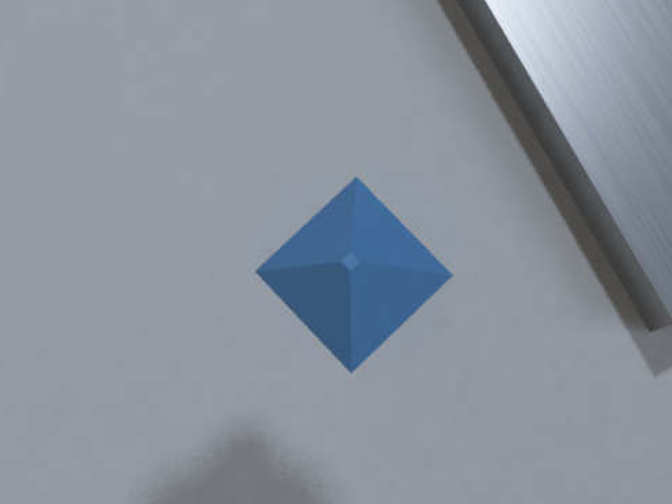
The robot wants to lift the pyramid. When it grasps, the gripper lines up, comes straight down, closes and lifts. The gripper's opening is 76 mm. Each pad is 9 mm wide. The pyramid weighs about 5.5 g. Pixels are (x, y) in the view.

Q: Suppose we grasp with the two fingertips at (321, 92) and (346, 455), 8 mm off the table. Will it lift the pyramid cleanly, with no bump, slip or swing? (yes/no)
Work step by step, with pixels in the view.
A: Way in: clear.
The fingers overlap it by 11 mm from their tips.
They meet a corner or a slope.
That's too steep for friction to hold.
Answer: no
